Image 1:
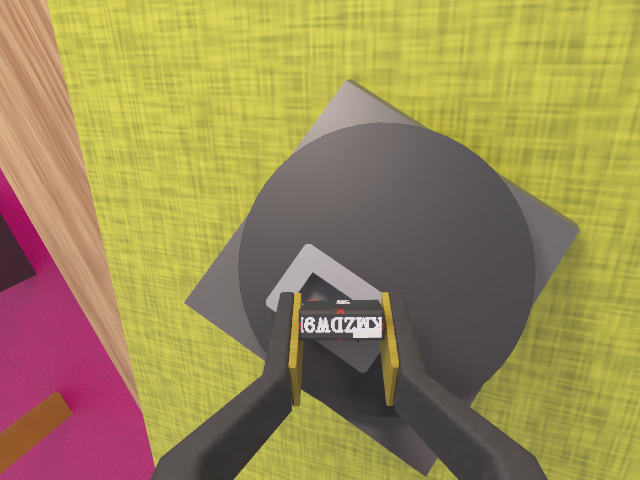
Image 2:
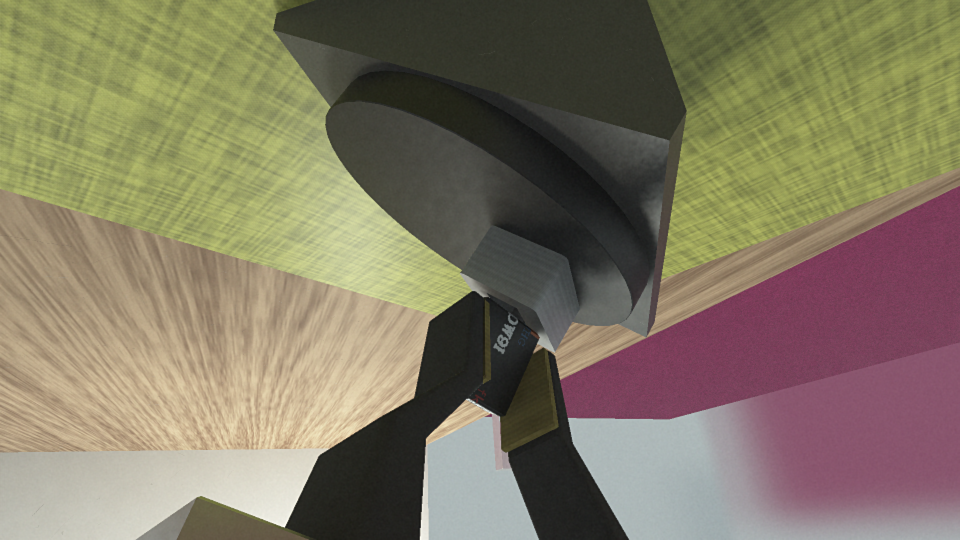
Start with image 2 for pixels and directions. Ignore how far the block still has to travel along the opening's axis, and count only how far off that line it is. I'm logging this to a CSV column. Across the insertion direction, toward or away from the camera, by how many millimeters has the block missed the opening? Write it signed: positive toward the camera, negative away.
2.5

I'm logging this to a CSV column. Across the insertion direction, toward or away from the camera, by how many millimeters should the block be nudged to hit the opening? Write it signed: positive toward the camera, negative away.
-2.5

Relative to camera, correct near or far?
Far

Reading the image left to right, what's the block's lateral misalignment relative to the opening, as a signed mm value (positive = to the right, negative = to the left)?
-1.0 mm

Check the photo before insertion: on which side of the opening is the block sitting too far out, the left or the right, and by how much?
The left, 1.0 mm

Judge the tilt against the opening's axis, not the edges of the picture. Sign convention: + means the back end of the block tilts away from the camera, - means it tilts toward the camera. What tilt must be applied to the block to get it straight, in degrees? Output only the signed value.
+5

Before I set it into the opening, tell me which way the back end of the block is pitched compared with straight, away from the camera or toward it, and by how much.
Toward the camera by 5°

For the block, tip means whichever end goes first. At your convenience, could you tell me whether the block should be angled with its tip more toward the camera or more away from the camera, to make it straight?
Toward

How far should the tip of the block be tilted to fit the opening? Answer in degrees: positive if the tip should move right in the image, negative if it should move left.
+6°
